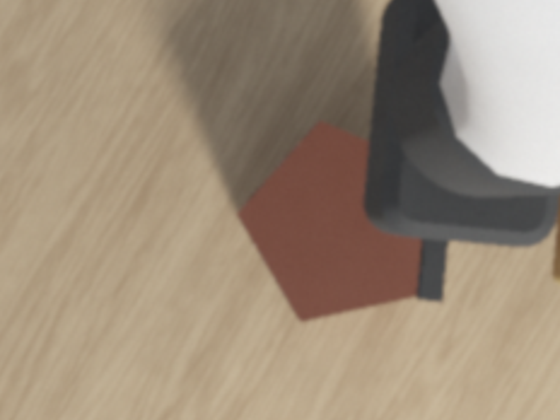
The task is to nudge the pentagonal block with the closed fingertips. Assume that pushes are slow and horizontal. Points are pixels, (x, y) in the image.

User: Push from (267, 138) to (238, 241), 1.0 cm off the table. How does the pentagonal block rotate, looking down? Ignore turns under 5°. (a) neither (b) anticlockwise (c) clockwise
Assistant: b
